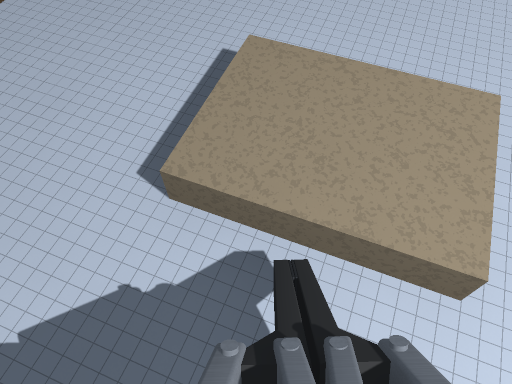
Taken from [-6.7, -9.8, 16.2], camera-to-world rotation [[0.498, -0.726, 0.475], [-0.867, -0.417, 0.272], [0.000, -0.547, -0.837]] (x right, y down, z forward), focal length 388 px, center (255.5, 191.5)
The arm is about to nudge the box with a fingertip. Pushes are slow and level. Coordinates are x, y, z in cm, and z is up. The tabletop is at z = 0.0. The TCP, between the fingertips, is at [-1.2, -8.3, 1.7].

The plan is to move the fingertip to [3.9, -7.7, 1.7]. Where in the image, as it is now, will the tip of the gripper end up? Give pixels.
[329, 177]

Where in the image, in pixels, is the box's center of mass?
[338, 146]

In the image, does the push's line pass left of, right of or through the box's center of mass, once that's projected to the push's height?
Through it

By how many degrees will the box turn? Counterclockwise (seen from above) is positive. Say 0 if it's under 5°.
0
